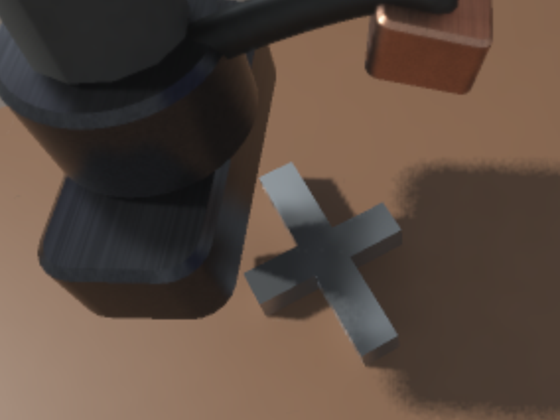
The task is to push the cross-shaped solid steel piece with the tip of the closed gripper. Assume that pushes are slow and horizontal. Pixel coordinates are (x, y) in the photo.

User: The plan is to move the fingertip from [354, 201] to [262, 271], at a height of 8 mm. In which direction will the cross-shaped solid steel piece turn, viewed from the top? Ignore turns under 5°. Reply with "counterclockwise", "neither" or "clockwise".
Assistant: counterclockwise
